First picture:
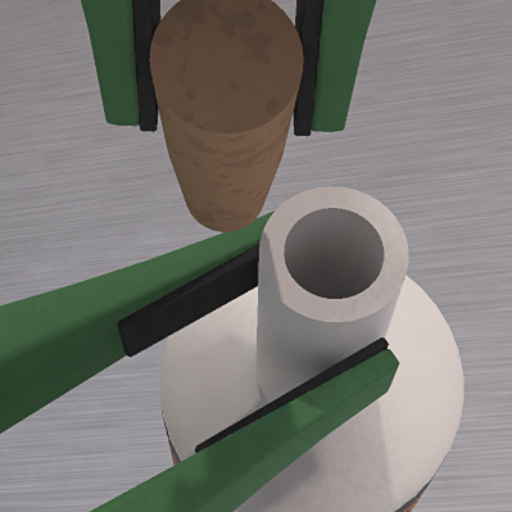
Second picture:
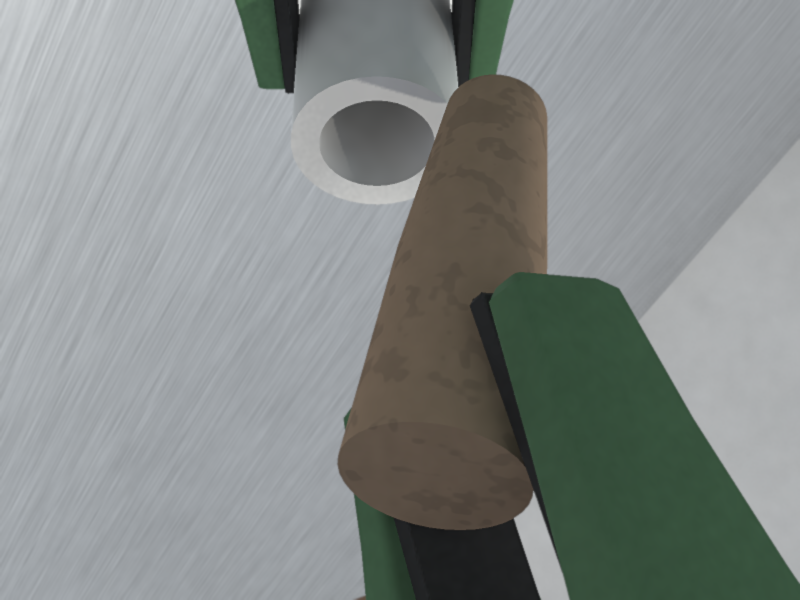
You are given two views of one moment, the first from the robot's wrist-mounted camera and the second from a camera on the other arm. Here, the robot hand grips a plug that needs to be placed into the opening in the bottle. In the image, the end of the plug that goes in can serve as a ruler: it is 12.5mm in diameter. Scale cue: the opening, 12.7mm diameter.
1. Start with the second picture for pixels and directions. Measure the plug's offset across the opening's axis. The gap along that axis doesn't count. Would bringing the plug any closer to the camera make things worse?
Yes
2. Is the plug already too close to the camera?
Yes
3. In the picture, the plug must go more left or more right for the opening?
More left
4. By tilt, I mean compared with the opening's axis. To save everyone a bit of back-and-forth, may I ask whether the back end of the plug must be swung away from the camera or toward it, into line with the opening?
Away
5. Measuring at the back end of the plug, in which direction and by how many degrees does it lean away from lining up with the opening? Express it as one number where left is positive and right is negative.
+11°
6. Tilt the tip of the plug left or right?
Left
